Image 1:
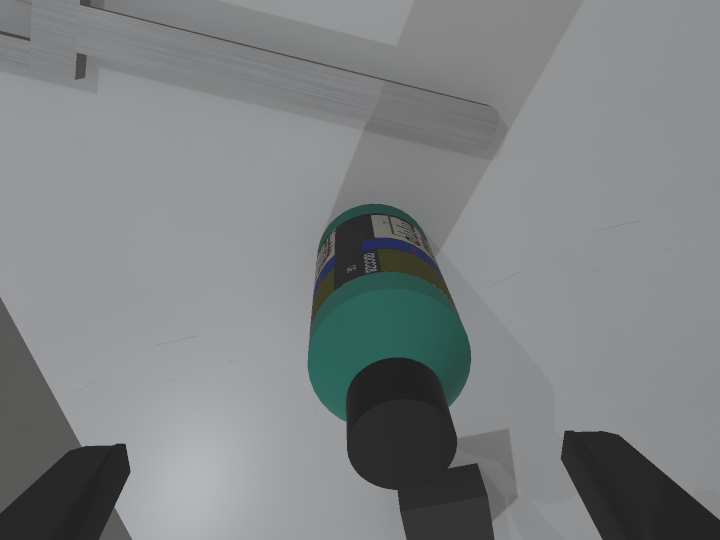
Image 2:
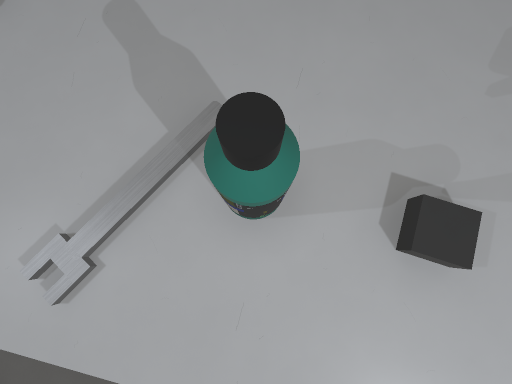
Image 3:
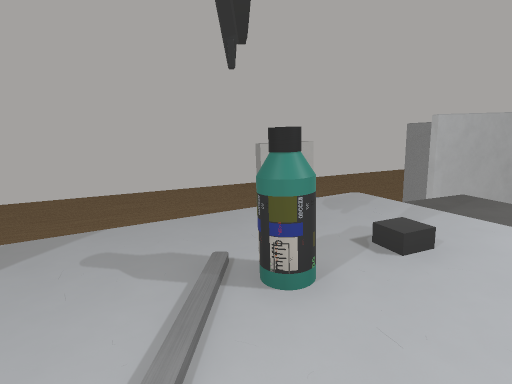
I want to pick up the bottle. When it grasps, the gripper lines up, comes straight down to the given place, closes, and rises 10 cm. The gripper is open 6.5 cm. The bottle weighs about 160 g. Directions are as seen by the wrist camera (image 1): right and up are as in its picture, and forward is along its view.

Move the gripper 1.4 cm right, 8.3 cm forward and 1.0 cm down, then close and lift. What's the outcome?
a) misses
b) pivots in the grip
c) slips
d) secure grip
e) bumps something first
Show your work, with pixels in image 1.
Open fingertips: (287, 400) and (512, 394)
Their height above the table: 11.3 cm
Way in: clear.
The fingers overlap it by 2.2 cm from their tips.
Width at the pads: 2.8 cm
Once gripped, the pads press on it head-on.
Weight: about 160 g
Center of mass: (381, 312), 0.1 cm horizontally from the middle of where it's gripped
The pads can hold that.
Answer: d
